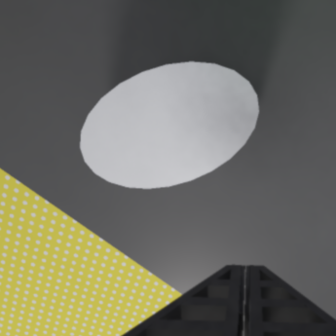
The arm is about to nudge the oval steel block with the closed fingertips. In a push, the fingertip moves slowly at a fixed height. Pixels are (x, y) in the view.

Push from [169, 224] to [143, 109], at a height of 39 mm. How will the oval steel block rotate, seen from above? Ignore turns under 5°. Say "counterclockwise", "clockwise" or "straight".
clockwise

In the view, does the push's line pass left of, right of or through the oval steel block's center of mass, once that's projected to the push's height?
Left of it
